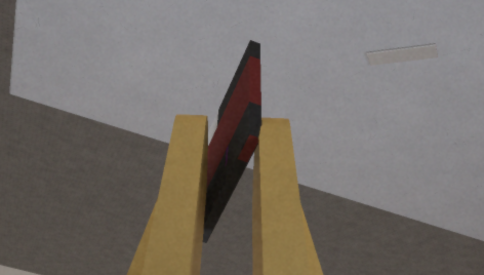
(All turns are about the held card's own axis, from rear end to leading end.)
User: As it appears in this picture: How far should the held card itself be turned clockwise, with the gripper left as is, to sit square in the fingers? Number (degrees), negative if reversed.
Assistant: -20
